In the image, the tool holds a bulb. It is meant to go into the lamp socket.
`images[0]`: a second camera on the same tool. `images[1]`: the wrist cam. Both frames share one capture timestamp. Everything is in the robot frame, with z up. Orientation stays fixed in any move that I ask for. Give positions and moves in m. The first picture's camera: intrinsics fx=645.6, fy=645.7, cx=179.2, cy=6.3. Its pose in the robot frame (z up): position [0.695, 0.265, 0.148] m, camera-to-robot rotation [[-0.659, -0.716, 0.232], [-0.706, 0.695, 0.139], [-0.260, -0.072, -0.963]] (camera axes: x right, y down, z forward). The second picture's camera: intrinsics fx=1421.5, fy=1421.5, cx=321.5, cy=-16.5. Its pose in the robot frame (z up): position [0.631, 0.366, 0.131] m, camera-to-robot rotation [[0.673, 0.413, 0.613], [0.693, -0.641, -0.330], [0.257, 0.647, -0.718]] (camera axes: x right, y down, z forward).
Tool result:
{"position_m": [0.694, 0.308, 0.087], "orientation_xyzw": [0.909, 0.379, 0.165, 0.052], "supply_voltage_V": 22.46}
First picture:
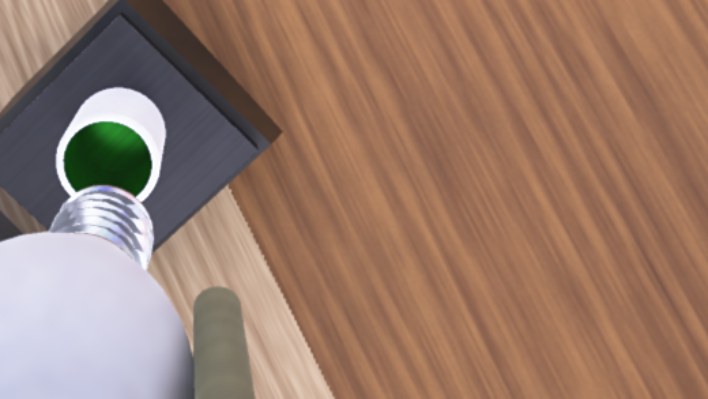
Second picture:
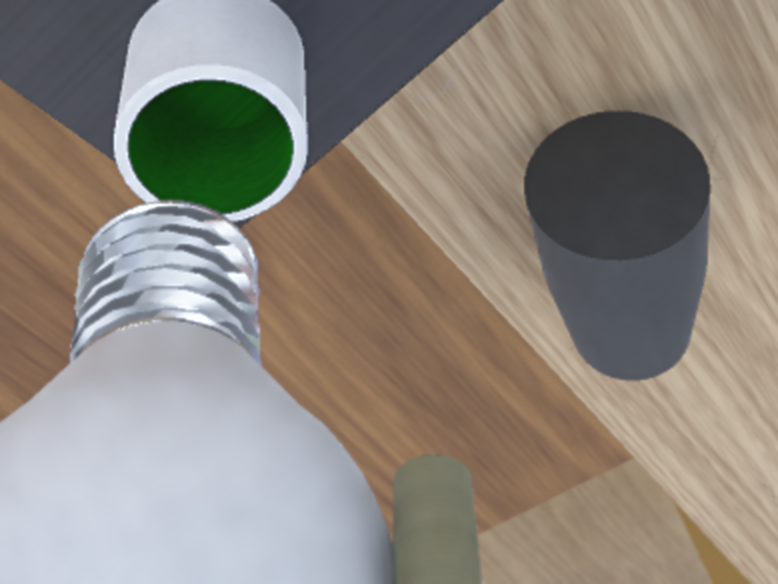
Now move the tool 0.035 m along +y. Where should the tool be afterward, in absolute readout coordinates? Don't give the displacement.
[0.694, 0.343, 0.087]
